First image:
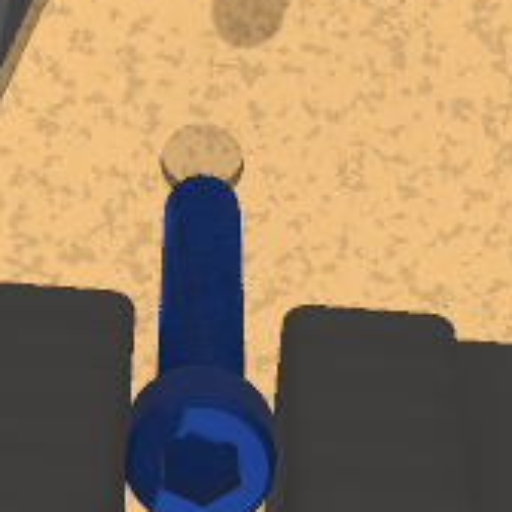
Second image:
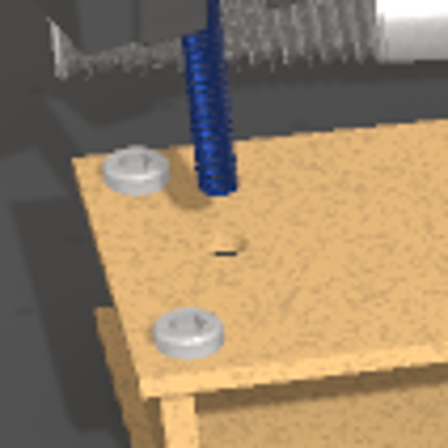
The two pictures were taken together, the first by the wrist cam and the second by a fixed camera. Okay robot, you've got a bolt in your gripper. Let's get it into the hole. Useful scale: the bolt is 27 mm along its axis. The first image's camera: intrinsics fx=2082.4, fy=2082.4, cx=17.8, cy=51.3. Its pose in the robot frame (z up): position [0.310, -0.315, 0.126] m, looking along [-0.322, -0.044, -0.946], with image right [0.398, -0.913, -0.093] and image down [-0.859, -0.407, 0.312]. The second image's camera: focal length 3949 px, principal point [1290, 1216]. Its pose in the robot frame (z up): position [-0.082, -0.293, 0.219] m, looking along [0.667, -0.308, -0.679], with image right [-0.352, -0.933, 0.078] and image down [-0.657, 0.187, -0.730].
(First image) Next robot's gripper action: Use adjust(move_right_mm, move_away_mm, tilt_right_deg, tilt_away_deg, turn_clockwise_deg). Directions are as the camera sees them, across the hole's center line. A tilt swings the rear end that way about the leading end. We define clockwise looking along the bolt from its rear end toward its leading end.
adjust(-0.1, -0.1, 0, 0, 0)
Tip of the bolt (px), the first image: [202, 207]
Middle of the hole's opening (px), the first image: [202, 162]
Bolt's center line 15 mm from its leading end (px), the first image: [201, 335]
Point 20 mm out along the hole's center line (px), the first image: [197, 320]
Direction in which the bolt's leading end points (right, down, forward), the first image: [0.09, -0.32, 0.94]
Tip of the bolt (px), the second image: [218, 187]
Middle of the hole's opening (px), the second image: [223, 244]
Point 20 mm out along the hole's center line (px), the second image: [201, 51]
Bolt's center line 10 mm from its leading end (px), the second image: [208, 90]
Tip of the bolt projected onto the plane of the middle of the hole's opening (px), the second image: [225, 245]
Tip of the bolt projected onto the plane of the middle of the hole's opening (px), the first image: [203, 164]
